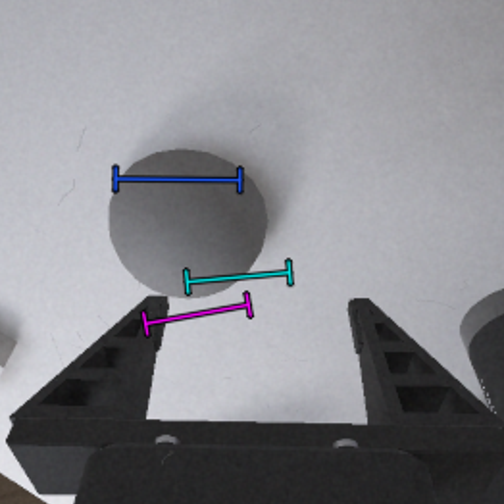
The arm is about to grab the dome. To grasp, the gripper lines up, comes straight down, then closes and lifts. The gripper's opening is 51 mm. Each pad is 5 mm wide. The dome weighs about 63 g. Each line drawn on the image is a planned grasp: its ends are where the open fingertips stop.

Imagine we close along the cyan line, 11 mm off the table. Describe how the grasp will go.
A finger hits the dome on the way in.
